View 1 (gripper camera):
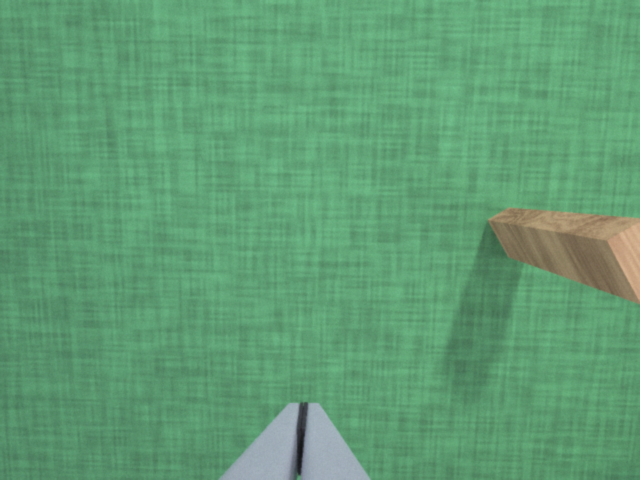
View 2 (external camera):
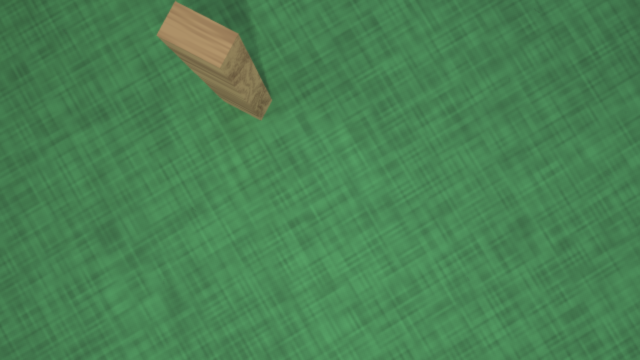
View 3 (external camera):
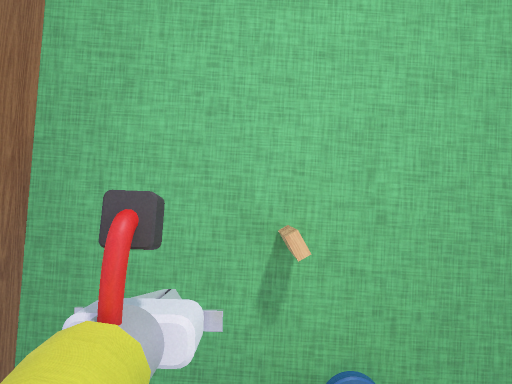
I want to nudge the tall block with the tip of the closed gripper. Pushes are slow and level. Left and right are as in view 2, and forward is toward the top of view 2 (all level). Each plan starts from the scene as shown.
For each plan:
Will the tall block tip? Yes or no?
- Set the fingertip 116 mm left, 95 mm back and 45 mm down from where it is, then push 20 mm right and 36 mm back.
Yes
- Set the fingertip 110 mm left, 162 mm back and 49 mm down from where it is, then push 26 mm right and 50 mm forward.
Yes
